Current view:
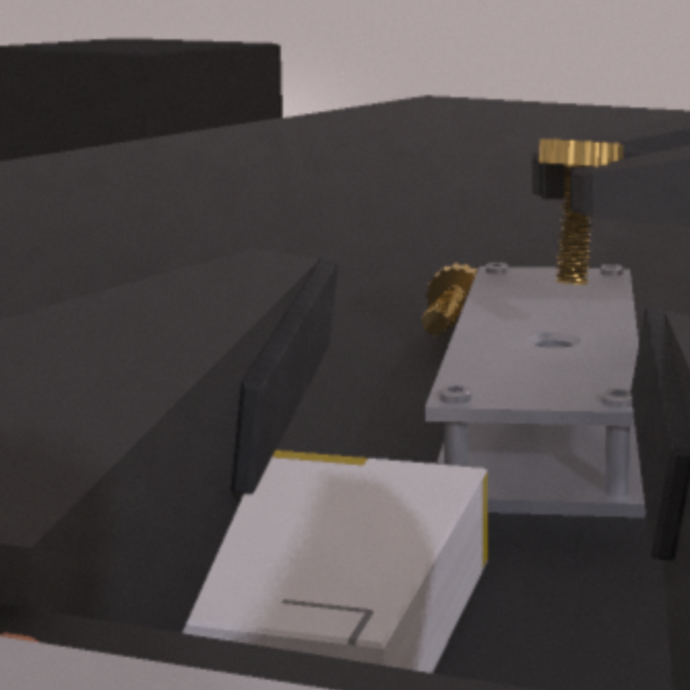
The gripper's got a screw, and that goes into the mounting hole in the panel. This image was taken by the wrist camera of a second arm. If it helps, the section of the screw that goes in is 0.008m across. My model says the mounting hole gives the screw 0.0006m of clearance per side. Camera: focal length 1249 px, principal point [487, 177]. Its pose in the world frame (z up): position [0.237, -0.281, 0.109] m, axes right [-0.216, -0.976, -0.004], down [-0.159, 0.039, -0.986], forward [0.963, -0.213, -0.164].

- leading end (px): [571, 282]
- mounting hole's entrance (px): [554, 340]
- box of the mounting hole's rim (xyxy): [534, 334, 573, 345]
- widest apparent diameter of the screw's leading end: 33 px
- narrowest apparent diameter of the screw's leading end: 3 px
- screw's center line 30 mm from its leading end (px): [580, 152]
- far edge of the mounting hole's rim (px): [554, 334]
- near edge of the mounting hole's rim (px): [553, 345]
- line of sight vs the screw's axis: 85°
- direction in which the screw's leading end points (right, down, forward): [-0.07, 1.00, 0.02]
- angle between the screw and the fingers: 83°
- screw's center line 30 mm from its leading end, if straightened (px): [572, 153]
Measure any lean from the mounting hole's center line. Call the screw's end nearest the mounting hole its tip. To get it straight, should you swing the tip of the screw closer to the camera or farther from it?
farther
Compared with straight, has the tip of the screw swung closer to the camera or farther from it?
closer
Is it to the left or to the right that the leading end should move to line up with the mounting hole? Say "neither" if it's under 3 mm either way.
left
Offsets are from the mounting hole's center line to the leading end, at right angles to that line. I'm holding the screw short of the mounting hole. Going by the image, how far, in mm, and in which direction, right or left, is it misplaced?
4.0 mm, right
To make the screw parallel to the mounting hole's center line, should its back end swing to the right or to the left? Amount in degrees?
left, 4°
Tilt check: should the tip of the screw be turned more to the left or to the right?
right
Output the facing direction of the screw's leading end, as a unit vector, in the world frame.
[-0.13, 0.10, -0.99]
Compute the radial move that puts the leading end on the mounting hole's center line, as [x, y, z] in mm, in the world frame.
[6.3, 2.4, 0.0]
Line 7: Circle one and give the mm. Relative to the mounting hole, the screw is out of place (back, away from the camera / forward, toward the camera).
Forward, toward the camera, 5.4 mm
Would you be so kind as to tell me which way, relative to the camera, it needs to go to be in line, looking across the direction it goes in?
Away from the camera
